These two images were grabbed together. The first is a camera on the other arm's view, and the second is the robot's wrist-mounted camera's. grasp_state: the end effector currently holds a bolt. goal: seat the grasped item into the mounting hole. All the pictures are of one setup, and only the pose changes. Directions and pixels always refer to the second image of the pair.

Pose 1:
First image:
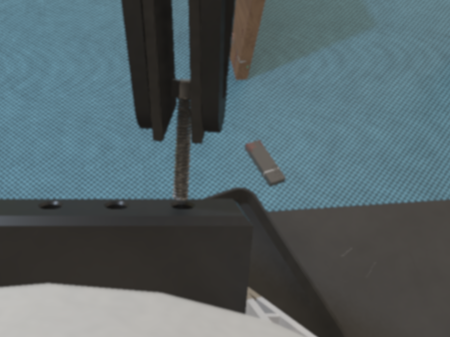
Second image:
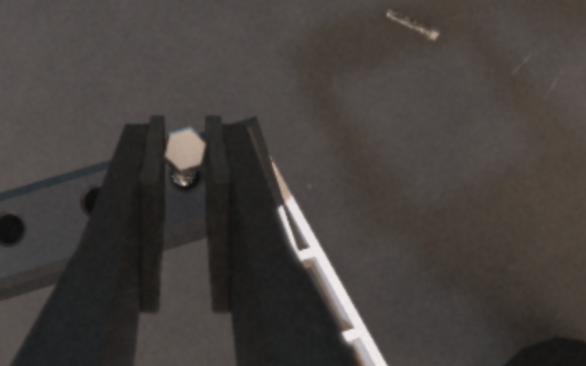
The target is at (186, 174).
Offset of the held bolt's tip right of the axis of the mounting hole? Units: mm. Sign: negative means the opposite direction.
-0.6

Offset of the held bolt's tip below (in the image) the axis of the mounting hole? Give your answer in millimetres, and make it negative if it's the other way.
+0.2
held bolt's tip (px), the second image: (183, 174)

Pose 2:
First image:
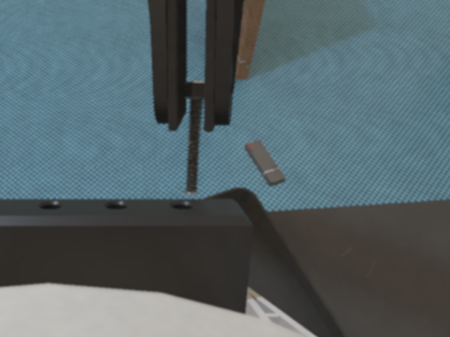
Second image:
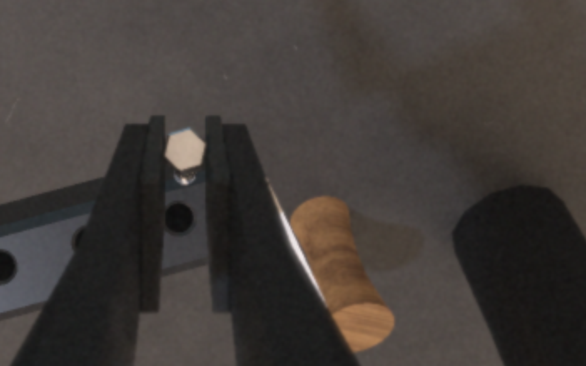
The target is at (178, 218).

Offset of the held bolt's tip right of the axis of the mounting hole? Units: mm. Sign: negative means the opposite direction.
+1.1

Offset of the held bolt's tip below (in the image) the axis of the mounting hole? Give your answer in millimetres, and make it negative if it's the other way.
-8.0
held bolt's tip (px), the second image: (185, 174)
